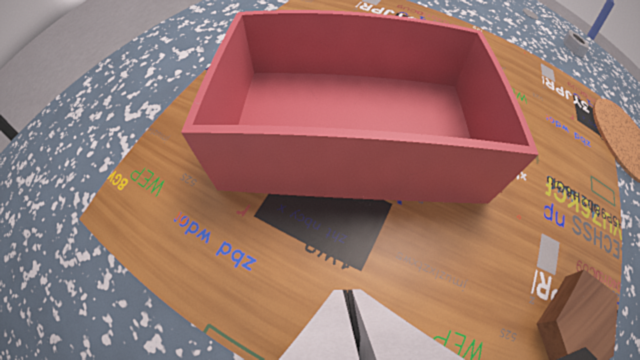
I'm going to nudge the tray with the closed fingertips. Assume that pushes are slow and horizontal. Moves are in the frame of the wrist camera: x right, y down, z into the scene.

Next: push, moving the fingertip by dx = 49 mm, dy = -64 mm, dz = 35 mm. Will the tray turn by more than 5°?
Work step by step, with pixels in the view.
The push goes from [346, 305] to [447, 127].
In the view, it goes mostly up.
The center of mass is at [361, 105]. Projected to the push's height, it's at [366, 74].
The push's line passes right of the center of mass.
Pushing up, right of the center of mass, turns it counterclockwise.
Answer: Yes.

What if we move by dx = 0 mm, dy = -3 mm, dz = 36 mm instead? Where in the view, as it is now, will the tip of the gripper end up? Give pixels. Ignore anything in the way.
[339, 264]

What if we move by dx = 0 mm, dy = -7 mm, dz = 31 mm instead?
[340, 260]
